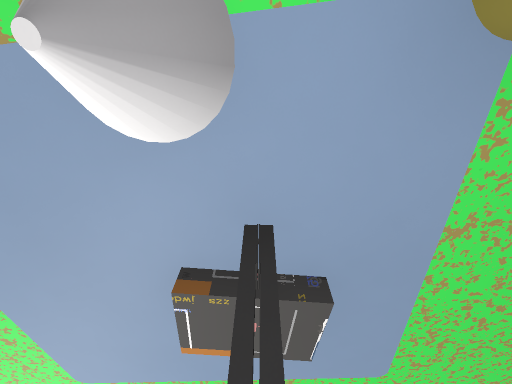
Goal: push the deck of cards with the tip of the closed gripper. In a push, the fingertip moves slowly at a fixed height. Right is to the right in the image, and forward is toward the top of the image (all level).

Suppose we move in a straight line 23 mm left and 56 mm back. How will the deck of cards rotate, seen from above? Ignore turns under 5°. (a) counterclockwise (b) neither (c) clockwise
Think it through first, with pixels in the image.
The push goes from [258, 236] to [221, 306].
In the image, it goes mostly down.
The center of mass is at [250, 317]. Projected to the push's height, it's at [250, 323].
The push's line passes left of the center of mass.
Pushing down, left of the center of mass, turns it counterclockwise.
Answer: a
